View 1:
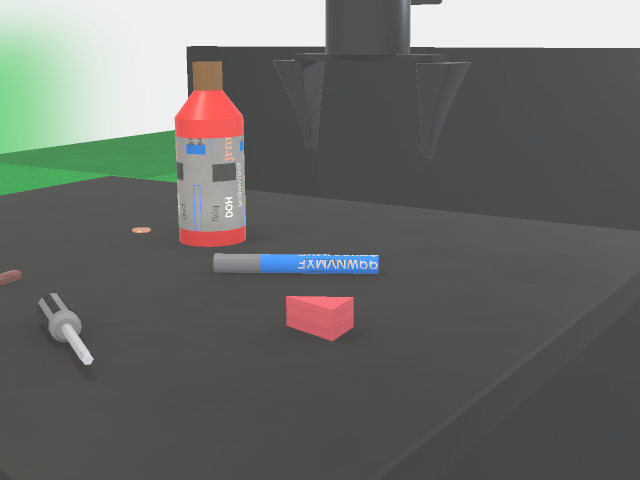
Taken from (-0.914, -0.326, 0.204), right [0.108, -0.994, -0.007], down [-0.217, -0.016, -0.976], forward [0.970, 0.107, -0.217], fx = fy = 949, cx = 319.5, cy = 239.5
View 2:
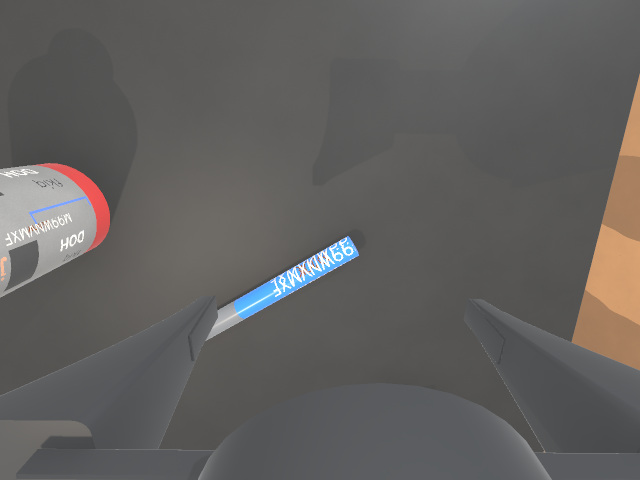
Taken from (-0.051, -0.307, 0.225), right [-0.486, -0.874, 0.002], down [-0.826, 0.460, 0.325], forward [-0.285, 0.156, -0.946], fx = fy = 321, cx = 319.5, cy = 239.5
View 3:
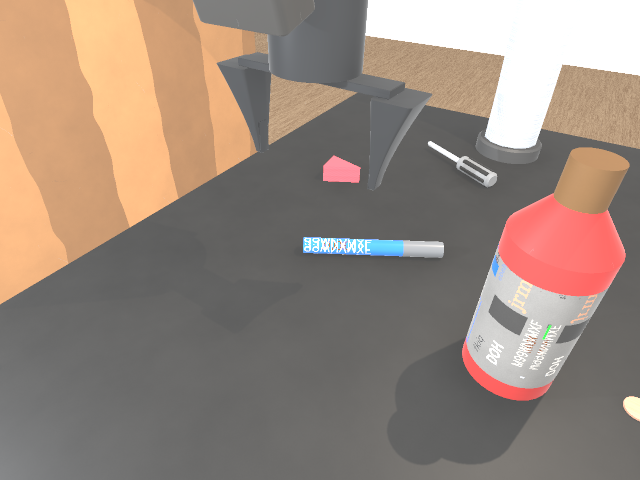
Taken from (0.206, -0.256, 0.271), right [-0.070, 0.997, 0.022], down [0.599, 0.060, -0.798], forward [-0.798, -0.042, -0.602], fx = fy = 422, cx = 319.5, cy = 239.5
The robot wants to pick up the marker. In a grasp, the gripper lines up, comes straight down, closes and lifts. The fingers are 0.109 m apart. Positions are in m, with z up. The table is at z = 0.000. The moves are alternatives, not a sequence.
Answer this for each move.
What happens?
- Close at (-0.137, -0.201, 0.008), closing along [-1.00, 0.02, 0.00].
It's held firmly, and lifts cleanly.
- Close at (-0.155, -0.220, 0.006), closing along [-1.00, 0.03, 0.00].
It's held firmly, and lifts cleanly.
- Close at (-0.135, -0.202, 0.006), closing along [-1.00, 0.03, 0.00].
It's held firmly, and lifts cleanly.
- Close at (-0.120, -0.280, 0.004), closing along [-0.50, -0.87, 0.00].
It slips out as the fingers close.
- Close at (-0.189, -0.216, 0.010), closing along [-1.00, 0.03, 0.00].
A finger hits the marker on the way in.
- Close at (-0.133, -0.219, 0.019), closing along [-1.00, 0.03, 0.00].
The fingers miss it, and close on air.
